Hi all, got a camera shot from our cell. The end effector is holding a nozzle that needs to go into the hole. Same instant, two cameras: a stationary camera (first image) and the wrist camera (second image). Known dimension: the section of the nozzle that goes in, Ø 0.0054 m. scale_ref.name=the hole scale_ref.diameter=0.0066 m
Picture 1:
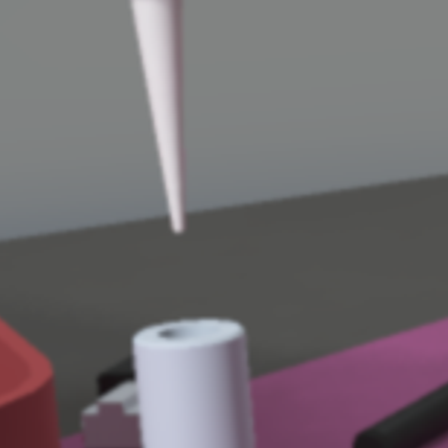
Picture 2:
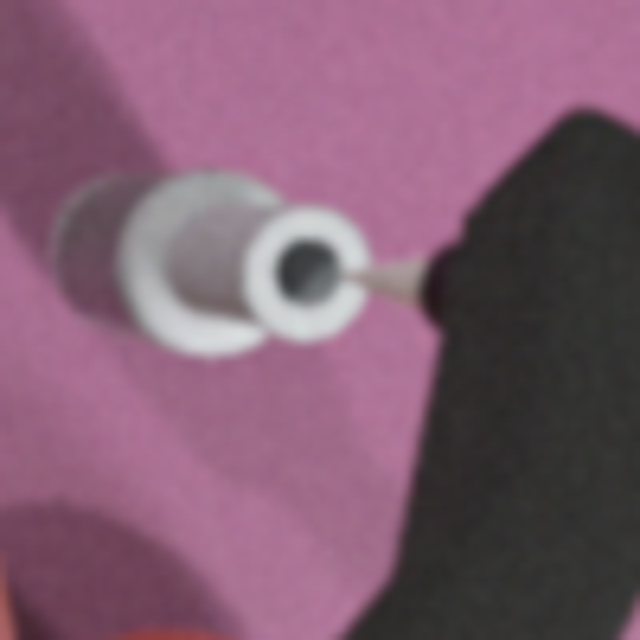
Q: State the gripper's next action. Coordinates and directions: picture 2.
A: It's lined up and straight, so guide it straight in.
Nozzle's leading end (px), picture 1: (179, 230)
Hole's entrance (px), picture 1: (188, 331)
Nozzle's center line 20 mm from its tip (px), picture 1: (160, 36)
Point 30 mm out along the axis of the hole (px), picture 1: (161, 43)
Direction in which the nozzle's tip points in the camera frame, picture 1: [0.08, 0.96, 0.26]
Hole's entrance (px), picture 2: (308, 272)
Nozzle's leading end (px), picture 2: (349, 276)
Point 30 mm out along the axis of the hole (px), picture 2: (432, 285)
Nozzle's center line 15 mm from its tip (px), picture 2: (413, 284)
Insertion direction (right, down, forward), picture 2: [-0.48, 0.07, 0.87]
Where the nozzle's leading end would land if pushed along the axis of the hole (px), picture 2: (308, 272)
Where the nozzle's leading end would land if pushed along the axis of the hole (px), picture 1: (188, 331)
